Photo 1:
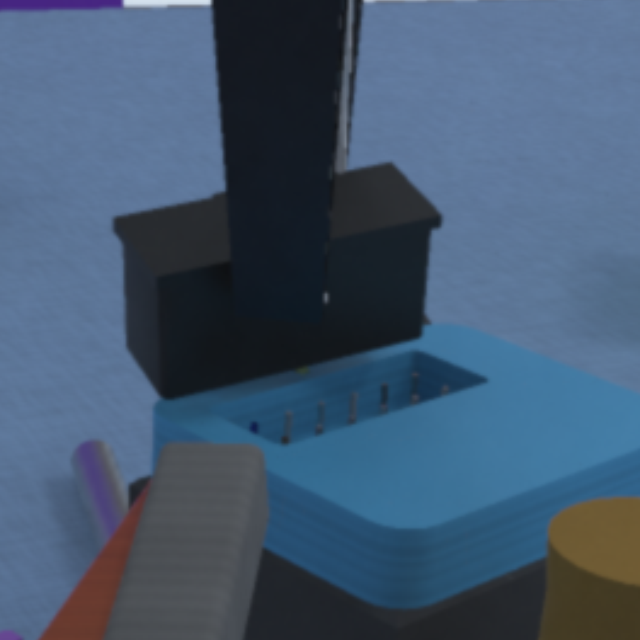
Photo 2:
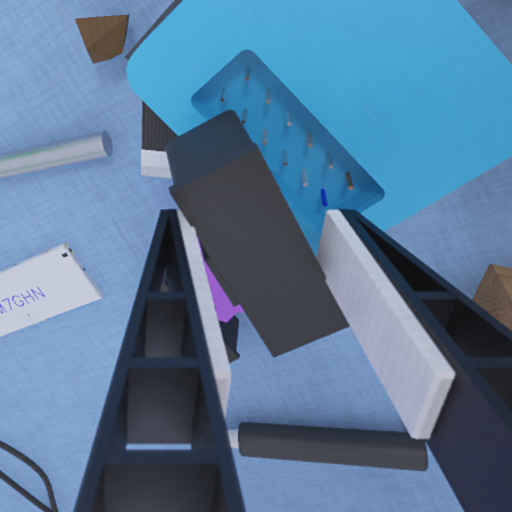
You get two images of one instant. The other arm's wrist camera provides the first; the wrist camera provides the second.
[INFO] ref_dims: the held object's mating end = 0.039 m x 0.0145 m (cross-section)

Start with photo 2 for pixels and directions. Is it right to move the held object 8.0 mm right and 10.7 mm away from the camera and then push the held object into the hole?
No. That move goes the wrong way. Swing the held object's back end 15° left, pivoting on its leading end. Roll it 17° counterclockwise, as seen from its back end. Move the held object 8.0 mm right and 10.7 mm towards the camera. Then slide it straight in.
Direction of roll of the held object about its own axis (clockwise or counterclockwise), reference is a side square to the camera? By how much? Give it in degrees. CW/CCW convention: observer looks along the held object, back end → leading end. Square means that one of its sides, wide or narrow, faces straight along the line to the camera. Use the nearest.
6° counterclockwise
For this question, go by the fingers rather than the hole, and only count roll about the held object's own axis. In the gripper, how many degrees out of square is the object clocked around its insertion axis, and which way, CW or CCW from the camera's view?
31° CCW
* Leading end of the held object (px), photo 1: [276, 341]
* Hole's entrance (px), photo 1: [353, 394]
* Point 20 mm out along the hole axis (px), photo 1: [362, 253]
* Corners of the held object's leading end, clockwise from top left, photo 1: [122, 344], [379, 285], [426, 338], [163, 403]
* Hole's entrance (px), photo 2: [287, 147]
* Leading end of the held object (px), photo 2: [241, 204]
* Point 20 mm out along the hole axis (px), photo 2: [288, 197]
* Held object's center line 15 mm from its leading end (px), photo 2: [259, 246]
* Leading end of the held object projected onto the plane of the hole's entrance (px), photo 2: [242, 194]
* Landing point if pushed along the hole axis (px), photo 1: [275, 368]
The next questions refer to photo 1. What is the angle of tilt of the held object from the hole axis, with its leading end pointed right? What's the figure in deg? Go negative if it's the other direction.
1
